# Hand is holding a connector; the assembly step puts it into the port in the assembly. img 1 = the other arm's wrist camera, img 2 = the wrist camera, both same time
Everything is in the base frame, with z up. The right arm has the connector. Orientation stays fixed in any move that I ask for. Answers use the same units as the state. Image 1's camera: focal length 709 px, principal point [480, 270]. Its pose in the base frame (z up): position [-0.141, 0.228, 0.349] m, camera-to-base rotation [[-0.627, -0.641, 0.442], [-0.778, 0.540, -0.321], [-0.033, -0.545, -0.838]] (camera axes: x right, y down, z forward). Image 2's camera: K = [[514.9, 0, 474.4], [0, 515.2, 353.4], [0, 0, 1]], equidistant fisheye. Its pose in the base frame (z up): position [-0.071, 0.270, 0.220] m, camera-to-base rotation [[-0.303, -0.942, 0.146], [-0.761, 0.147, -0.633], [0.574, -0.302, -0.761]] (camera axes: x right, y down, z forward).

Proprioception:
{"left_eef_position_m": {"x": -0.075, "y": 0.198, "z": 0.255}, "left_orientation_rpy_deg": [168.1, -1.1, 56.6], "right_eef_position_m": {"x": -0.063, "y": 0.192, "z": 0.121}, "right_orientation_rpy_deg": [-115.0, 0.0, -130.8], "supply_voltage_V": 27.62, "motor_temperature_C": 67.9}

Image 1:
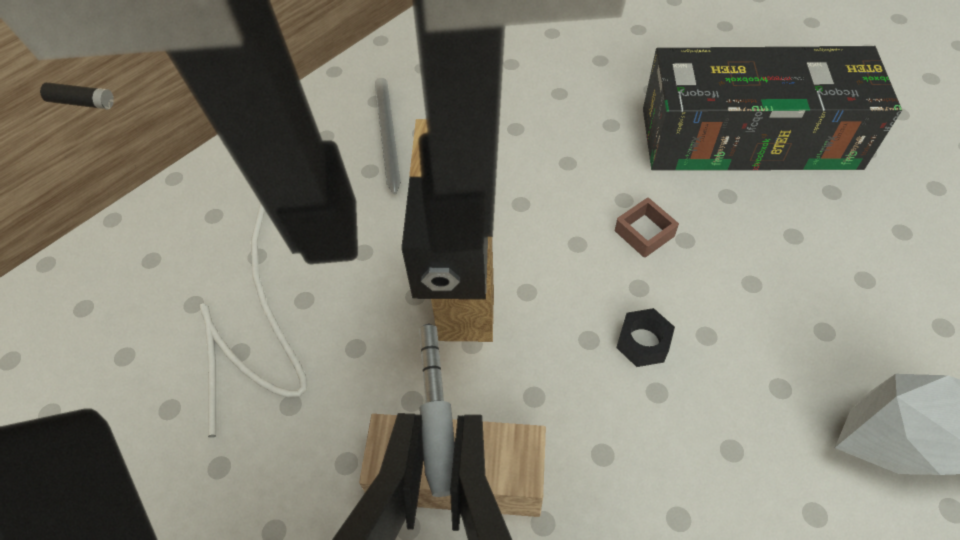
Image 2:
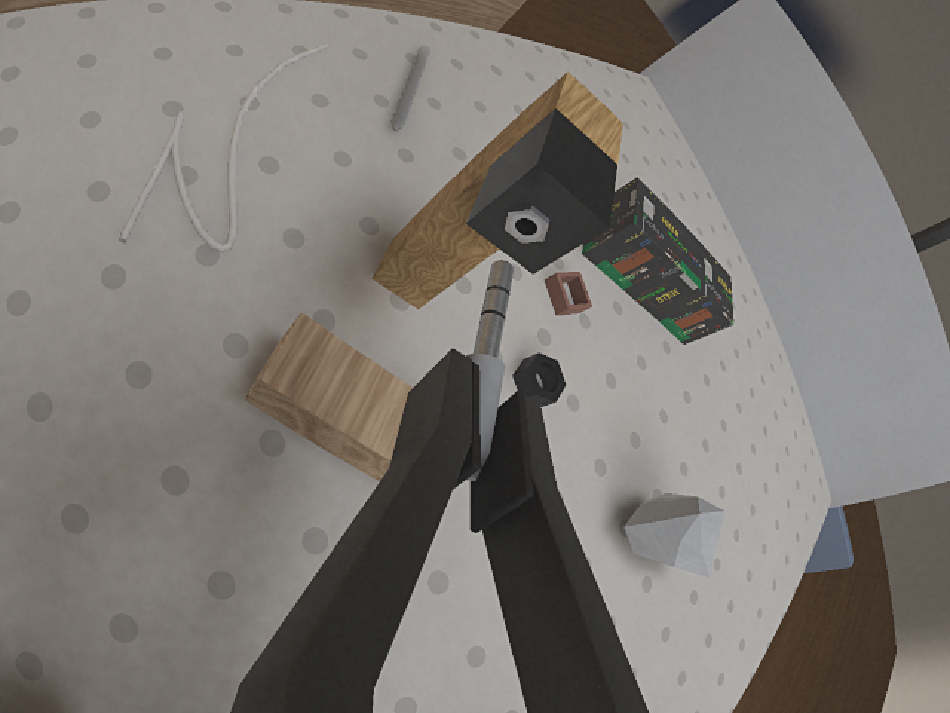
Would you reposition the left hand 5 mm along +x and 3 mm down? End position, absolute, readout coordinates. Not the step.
{"x": -0.070, "y": 0.198, "z": 0.252}
